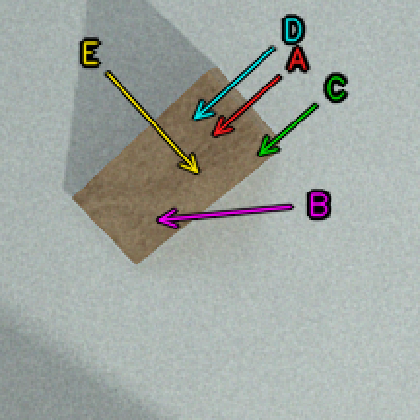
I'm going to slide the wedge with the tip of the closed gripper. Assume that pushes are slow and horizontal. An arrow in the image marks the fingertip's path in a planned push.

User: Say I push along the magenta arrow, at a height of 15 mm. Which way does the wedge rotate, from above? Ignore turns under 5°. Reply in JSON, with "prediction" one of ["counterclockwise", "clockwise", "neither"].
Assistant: {"prediction": "clockwise"}
